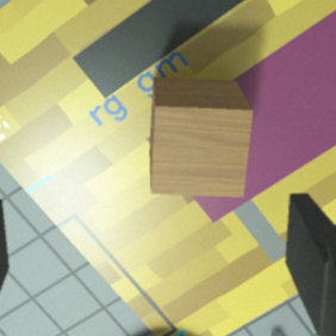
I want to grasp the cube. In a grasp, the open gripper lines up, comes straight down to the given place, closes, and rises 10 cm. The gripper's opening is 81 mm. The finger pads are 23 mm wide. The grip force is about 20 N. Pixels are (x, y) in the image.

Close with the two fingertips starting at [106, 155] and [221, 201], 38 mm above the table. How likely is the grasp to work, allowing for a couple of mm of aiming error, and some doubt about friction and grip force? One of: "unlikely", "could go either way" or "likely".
unlikely
